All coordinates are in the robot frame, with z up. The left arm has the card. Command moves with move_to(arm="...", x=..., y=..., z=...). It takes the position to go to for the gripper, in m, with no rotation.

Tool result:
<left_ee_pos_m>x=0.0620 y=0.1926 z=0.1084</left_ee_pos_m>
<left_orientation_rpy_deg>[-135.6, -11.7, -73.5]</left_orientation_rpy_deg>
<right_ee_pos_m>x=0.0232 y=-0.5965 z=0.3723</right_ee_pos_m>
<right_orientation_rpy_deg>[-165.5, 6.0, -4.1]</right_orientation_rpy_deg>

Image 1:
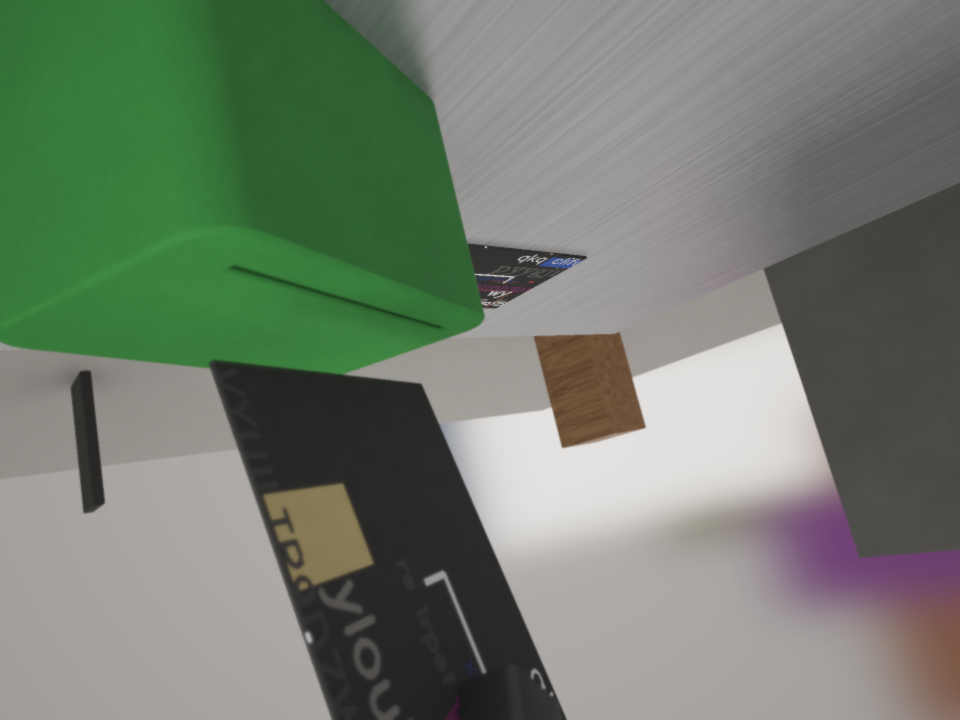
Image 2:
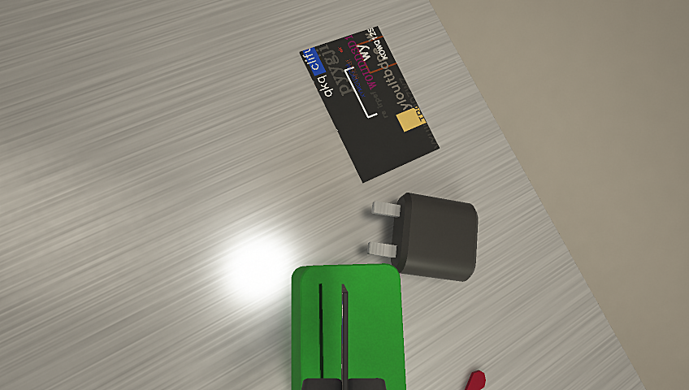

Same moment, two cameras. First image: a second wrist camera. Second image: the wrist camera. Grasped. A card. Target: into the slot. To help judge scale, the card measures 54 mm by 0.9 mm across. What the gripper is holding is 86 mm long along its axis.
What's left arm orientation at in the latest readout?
[-135.6, -11.7, -73.5]
